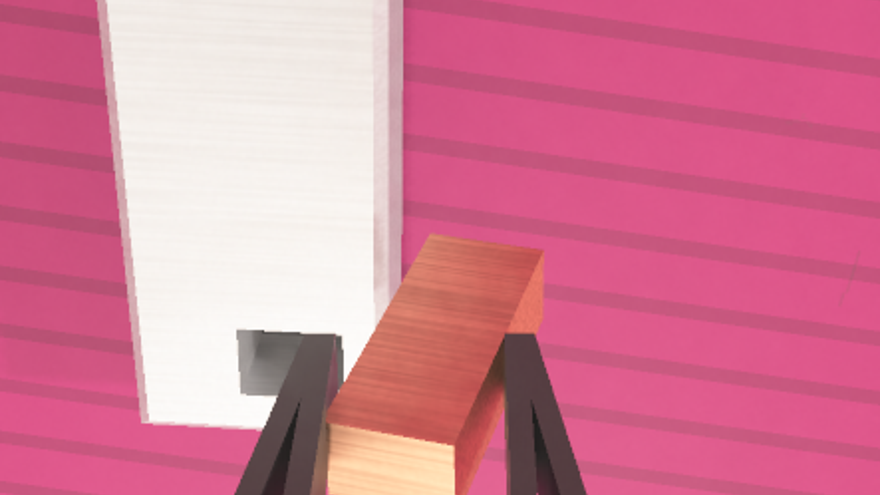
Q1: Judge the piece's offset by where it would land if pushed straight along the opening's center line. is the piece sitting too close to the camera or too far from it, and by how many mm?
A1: too close to the camera, 25.3 mm
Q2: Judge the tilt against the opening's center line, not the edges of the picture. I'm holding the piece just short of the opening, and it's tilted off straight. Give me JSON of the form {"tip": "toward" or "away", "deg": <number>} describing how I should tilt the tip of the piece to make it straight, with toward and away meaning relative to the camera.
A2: {"tip": "away", "deg": 10}
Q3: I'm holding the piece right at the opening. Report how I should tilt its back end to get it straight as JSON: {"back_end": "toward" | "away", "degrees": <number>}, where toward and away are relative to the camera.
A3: {"back_end": "toward", "degrees": 10}
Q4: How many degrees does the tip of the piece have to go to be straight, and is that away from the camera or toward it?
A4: 10°, away from the camera
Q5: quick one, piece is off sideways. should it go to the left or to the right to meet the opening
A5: to the left
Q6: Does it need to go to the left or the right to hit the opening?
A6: left
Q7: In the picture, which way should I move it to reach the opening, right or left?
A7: left
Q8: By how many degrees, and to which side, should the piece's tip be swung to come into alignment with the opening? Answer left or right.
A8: 12 degrees, left
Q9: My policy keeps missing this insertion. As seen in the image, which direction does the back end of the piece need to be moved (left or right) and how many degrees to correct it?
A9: Right, 12 degrees
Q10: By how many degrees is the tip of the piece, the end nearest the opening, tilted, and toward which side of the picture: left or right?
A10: 12° to the right
